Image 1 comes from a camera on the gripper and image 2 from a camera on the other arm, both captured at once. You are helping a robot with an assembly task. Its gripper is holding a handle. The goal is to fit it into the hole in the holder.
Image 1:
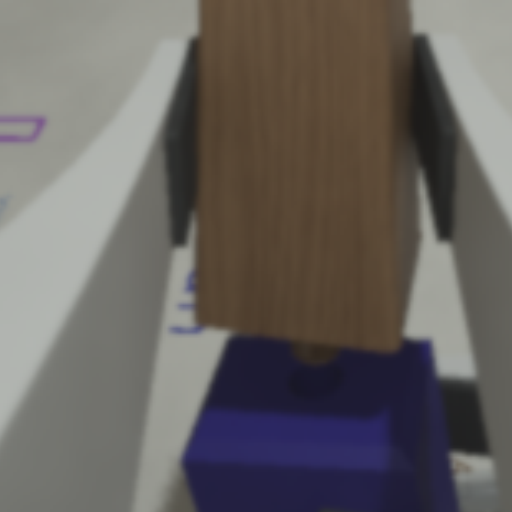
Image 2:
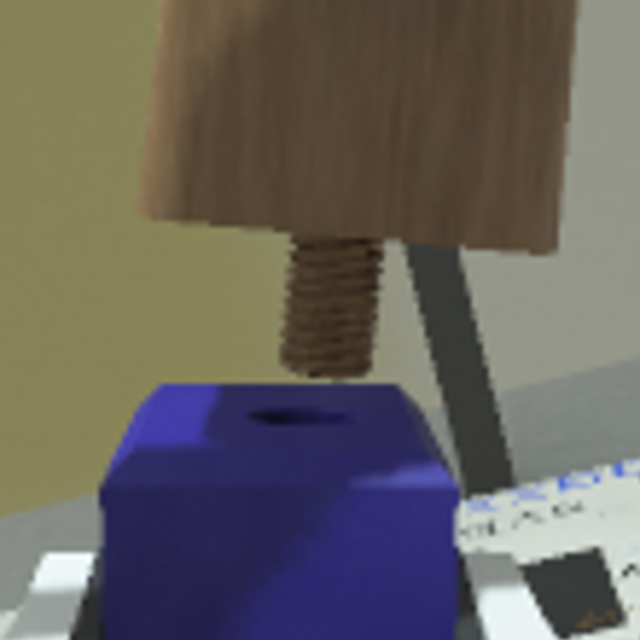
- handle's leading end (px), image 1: (315, 348)
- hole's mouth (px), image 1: (315, 377)
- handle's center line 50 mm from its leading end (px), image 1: (311, 59)
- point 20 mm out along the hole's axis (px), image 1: (292, 277)
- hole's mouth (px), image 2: (302, 415)
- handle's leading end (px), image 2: (324, 366)
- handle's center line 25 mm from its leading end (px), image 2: (357, 51)
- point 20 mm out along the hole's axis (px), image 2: (303, 167)
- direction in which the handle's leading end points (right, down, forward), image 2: [-0.09, 0.92, 0.37]
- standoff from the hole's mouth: 4.1 mm
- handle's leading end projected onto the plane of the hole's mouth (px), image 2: (324, 416)
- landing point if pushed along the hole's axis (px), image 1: (320, 368)
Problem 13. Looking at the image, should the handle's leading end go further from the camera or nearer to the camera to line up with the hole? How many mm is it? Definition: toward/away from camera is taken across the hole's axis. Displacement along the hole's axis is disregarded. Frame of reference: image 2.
further, 0.4 mm
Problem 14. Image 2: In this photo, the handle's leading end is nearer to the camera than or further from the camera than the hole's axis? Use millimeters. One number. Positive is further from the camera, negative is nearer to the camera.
-0.4
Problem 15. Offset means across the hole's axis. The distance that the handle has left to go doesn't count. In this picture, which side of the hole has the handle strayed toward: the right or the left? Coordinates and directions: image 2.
It has strayed toward the right.
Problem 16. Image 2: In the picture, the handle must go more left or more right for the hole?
More left
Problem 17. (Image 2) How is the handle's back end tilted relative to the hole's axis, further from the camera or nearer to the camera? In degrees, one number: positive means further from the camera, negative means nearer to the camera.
-8
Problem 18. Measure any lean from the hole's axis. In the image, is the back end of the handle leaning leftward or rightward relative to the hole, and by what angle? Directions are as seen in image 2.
Rightward, 5°
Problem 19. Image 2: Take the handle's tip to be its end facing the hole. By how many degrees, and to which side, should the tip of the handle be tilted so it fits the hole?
5° to the right
